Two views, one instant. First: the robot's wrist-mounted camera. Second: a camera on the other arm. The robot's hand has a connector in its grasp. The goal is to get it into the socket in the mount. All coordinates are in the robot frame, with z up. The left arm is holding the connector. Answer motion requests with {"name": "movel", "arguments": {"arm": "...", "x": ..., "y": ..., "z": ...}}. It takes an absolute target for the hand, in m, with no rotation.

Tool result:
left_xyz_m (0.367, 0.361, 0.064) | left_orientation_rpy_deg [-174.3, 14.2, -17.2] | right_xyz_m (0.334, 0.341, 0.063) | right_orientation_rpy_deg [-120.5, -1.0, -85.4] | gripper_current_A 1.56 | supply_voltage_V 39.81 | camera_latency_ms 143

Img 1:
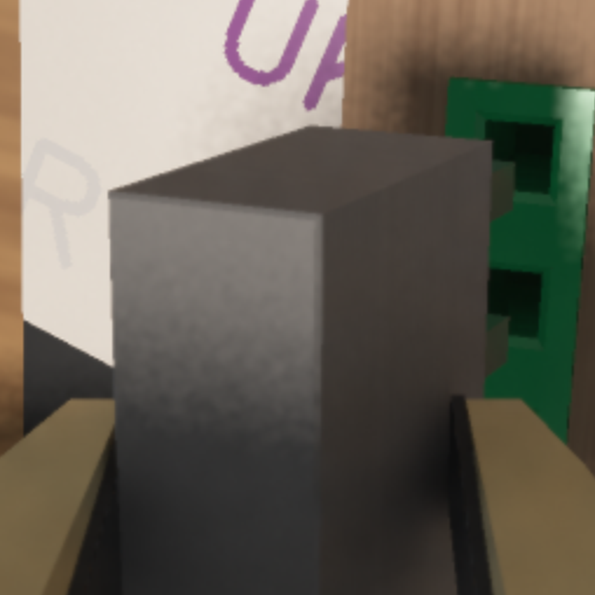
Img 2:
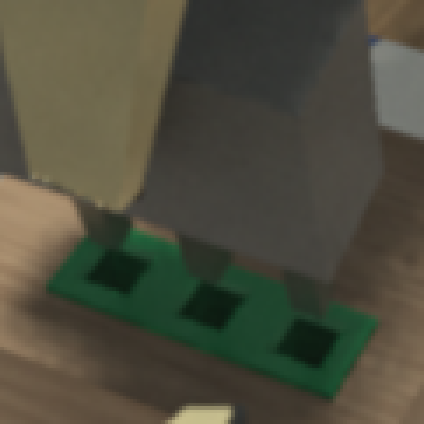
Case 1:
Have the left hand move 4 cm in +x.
{"name": "movel", "arguments": {"arm": "left", "x": 0.407, "y": 0.361, "z": 0.064}}
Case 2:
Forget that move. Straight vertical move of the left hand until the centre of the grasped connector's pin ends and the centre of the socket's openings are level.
{"name": "movel", "arguments": {"arm": "left", "x": 0.367, "y": 0.361, "z": 0.057}}
